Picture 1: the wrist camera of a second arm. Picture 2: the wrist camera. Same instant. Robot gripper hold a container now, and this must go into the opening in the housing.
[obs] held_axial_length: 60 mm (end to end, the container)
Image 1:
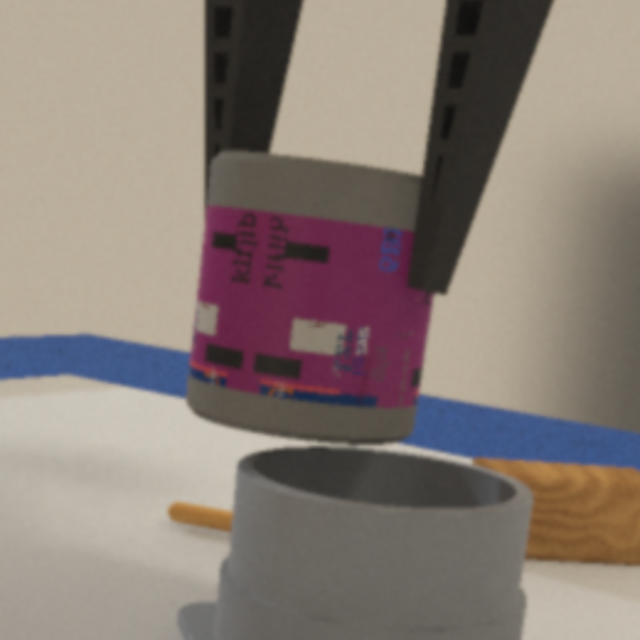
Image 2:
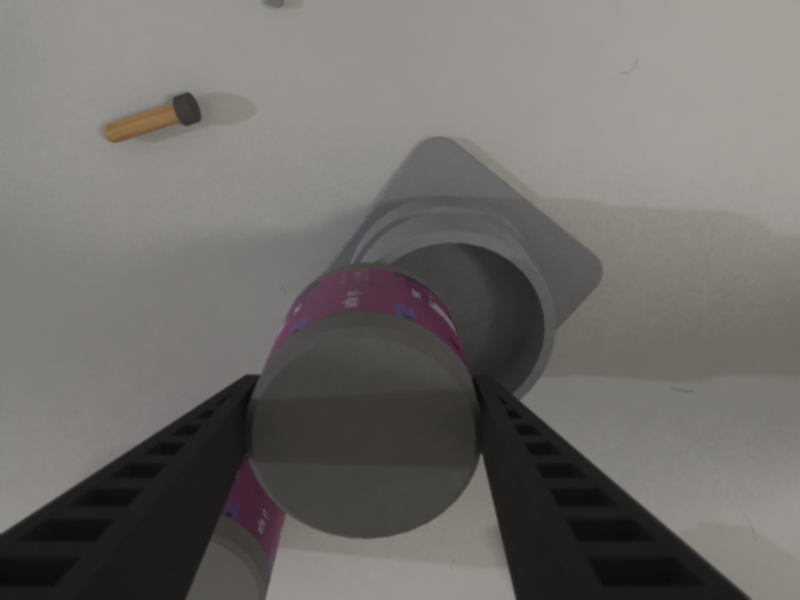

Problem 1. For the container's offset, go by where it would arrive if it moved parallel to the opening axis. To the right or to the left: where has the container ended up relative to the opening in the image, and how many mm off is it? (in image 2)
To the left, 25.6 mm
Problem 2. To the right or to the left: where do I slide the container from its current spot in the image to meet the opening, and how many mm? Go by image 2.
To the right, 25.6 mm
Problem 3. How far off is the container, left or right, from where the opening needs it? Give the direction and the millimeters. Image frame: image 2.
25.6 mm left
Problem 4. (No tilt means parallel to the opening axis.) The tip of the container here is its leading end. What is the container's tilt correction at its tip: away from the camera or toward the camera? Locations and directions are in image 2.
The tip needs 2° toward the camera.
